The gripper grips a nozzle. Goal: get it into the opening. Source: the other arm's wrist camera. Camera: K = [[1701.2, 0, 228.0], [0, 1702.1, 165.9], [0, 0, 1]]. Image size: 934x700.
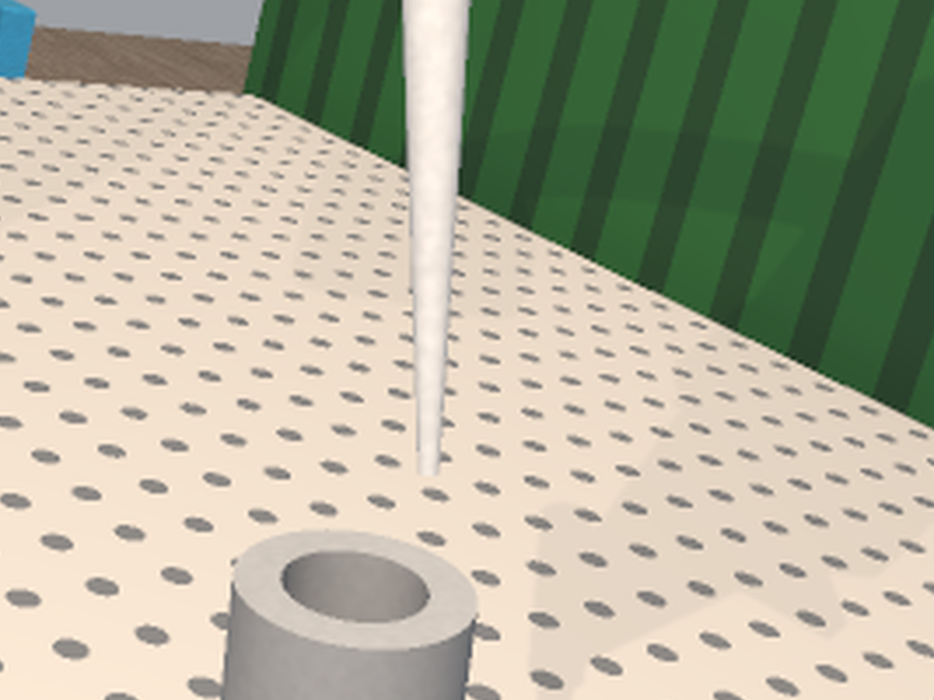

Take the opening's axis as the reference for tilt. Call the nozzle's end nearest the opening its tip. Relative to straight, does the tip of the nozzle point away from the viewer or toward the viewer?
toward

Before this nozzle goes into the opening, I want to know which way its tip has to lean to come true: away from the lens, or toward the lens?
Away from the lens

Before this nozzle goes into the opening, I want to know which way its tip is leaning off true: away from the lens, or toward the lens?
Toward the lens

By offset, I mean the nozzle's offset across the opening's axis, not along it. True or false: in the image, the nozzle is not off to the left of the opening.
True

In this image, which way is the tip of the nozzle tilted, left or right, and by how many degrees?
Right, 6 degrees

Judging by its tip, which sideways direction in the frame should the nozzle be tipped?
Left
